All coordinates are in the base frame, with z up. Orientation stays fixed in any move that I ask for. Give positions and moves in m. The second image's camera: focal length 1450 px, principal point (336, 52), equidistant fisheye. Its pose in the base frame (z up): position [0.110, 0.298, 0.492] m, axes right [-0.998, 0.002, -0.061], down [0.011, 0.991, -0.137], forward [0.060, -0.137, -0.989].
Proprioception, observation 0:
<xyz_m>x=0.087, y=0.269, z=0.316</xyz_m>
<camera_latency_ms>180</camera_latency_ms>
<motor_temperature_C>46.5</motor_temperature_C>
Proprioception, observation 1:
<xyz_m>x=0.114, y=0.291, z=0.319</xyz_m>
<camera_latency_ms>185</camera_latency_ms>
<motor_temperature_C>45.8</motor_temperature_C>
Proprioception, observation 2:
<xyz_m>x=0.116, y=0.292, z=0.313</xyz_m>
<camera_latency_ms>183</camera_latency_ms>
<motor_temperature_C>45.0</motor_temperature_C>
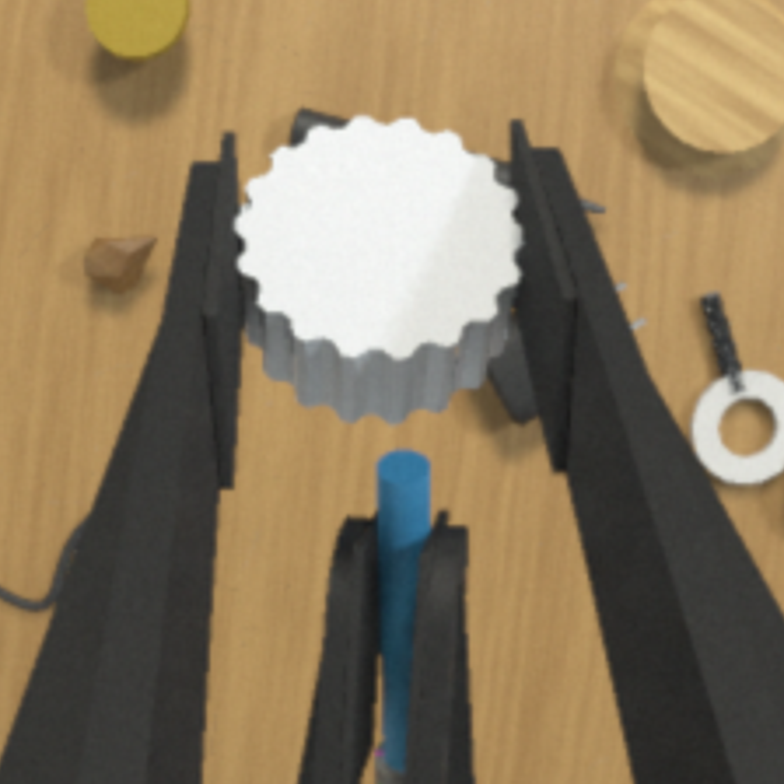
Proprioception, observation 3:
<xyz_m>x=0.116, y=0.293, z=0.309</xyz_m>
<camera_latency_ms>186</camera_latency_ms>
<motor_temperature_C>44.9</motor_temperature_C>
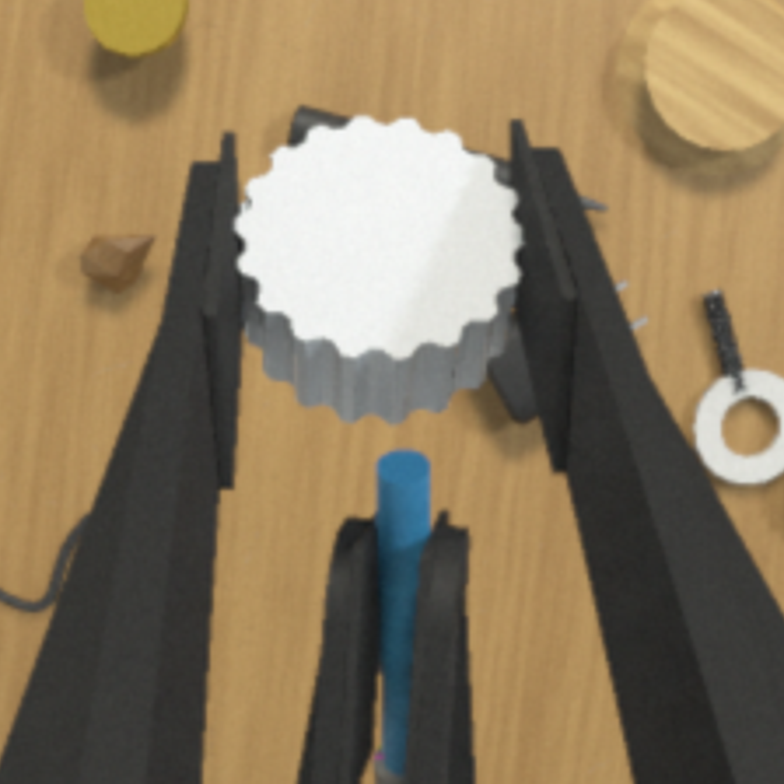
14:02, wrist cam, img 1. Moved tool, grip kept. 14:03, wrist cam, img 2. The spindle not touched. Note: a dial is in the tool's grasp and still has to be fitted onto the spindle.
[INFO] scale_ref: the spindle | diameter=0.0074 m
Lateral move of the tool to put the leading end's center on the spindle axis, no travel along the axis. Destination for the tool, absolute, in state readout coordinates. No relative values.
x=0.113, y=0.295, z=0.312
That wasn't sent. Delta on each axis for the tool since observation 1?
x=0.002, y=0.002, z=-0.010
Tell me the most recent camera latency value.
186 ms
